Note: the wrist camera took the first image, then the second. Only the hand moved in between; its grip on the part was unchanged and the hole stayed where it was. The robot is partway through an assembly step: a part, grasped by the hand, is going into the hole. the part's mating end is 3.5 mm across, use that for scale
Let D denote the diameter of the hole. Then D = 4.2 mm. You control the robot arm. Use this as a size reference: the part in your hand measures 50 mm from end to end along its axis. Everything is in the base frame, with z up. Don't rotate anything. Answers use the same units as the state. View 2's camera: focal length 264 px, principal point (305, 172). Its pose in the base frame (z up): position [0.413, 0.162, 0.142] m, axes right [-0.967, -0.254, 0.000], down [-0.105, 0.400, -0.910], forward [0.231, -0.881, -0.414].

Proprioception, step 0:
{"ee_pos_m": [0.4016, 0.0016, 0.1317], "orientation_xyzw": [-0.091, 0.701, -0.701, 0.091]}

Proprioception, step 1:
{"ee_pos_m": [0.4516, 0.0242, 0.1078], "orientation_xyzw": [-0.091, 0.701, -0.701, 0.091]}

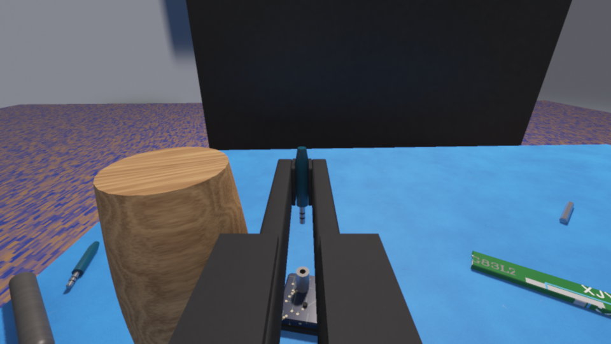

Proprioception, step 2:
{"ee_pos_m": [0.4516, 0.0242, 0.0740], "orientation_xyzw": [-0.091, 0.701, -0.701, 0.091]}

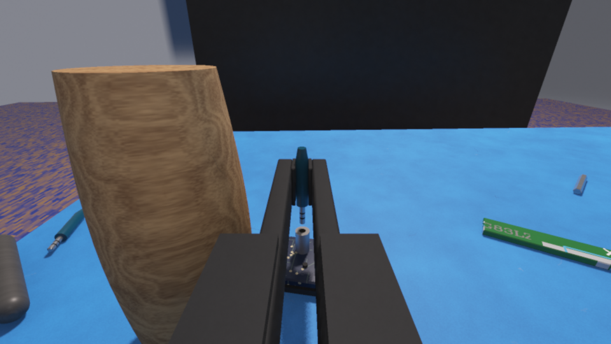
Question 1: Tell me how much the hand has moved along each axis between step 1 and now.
[0.0000, 0.0000, -0.0338]
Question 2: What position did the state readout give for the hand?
[0.4516, 0.0242, 0.0740]
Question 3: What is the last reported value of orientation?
[-0.091, 0.701, -0.701, 0.091]
